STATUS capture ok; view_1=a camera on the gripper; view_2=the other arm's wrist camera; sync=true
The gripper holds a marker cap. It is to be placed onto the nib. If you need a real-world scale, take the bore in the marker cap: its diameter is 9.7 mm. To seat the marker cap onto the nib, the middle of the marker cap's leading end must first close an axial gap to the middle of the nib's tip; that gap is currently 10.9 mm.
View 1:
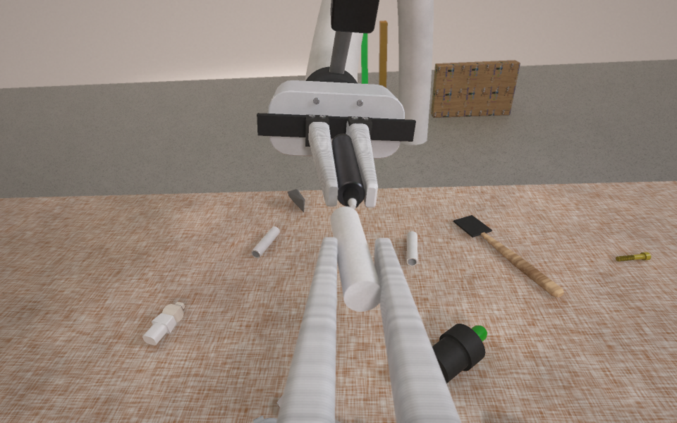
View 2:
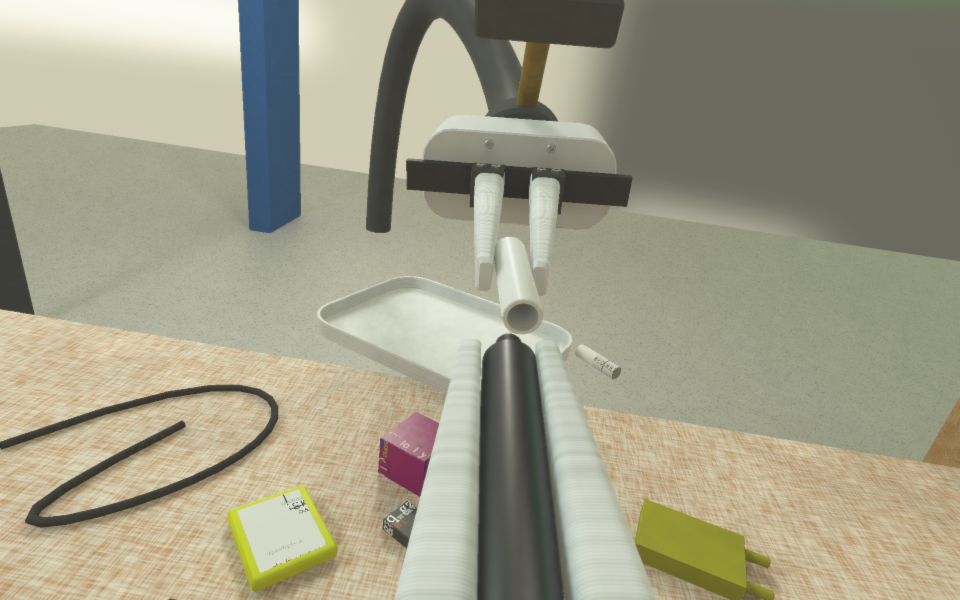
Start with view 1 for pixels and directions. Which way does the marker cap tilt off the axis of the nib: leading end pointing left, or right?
Left

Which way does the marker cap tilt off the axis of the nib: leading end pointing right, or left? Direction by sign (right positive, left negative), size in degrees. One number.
-3

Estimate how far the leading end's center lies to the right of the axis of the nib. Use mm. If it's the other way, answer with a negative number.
-5
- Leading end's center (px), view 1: [344, 218]
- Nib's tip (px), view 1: [353, 207]
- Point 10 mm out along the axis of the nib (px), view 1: [354, 217]
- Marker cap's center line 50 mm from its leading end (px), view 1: [362, 293]
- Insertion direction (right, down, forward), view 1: [-0.04, -0.47, 0.88]
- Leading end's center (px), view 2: [522, 317]
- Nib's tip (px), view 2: [508, 334]
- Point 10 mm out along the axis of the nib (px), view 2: [507, 317]
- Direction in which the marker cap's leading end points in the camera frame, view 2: [0.03, 0.47, -0.88]
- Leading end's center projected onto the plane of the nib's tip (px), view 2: [524, 336]
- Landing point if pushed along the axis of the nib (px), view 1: [343, 207]
